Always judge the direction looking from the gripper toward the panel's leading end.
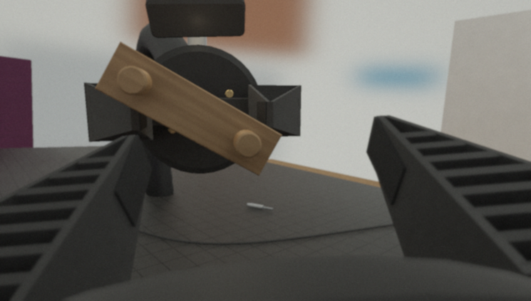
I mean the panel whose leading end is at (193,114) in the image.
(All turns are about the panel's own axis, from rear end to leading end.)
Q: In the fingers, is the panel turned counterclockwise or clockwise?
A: Counterclockwise
